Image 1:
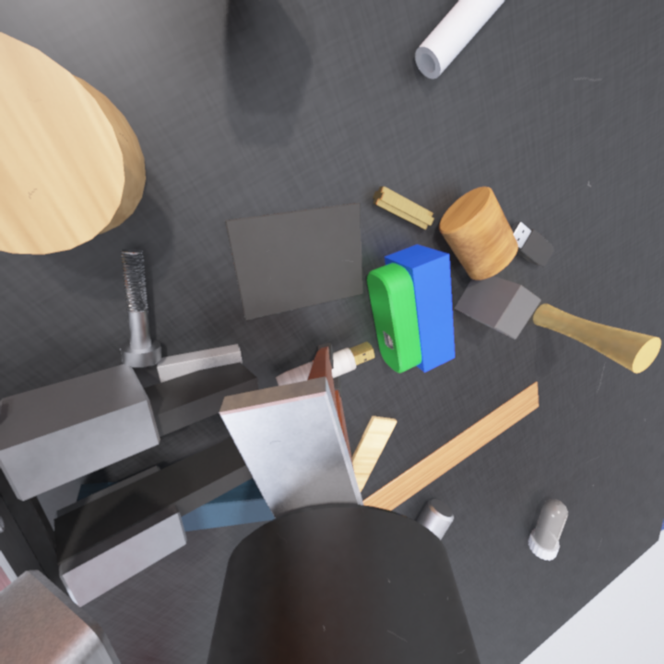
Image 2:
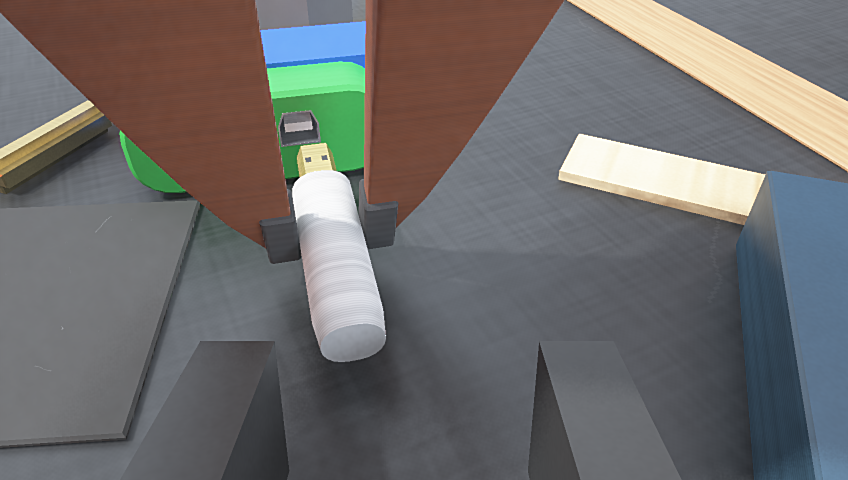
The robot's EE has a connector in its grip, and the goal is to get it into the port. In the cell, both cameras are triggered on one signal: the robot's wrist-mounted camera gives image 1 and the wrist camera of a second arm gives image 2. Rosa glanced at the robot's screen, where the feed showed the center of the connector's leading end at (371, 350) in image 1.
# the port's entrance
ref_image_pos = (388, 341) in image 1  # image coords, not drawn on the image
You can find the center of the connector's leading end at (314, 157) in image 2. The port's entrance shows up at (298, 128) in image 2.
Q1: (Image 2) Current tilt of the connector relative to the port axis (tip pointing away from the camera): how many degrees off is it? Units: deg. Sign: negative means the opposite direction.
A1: -4

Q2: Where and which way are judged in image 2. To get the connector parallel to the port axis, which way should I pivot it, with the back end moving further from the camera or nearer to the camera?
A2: nearer

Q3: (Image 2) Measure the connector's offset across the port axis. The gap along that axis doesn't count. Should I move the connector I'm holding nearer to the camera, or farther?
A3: I should move it nearer.

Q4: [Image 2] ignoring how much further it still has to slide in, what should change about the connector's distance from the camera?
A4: make it closer

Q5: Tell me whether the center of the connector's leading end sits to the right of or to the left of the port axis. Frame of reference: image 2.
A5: right
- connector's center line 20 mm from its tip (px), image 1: (338, 363)
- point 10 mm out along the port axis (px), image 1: (372, 348)
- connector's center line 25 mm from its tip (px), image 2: (329, 230)
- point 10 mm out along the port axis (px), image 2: (303, 150)
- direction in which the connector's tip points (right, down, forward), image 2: [-0.24, -0.67, 0.70]
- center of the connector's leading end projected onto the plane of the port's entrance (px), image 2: (310, 134)
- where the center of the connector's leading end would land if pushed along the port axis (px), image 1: (387, 343)
